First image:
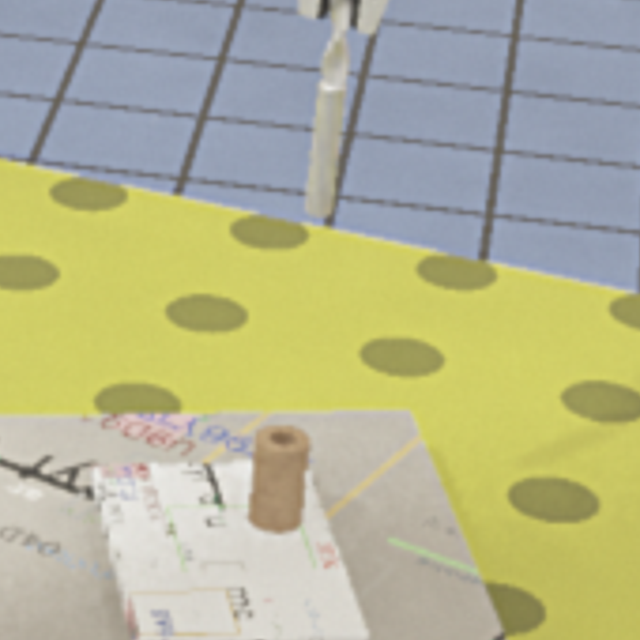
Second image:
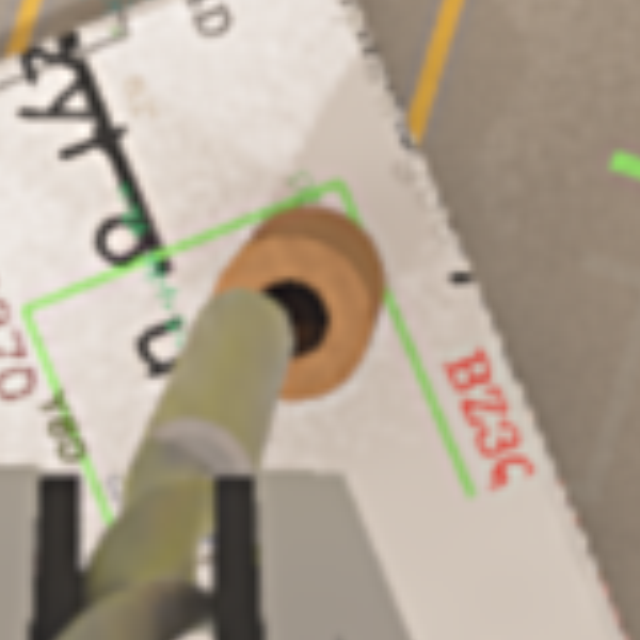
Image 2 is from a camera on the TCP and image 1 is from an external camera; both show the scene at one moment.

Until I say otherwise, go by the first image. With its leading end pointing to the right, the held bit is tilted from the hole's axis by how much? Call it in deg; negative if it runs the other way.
-1
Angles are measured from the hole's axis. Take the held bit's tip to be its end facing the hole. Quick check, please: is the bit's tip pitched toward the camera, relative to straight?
No
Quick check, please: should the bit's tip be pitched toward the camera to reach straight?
Yes
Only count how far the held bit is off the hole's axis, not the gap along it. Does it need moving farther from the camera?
No.
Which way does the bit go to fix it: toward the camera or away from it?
Toward the camera, 5.9 mm.
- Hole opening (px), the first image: [282, 438]
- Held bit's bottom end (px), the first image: [318, 212]
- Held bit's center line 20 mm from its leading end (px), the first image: [328, 120]
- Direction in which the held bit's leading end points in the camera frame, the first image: [-0.04, 0.83, 0.56]
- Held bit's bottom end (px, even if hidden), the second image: [241, 337]
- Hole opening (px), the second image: [290, 318]
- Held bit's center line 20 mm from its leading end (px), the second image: [207, 435]
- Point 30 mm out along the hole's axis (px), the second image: [246, 398]
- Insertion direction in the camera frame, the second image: [0.19, 0.07, 0.98]
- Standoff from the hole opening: 47.5 mm
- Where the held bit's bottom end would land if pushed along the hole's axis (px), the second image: [311, 227]
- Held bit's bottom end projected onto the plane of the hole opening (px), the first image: [296, 425]
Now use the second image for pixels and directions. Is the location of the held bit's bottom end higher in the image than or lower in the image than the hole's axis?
Higher
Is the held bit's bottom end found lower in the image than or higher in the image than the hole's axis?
Higher
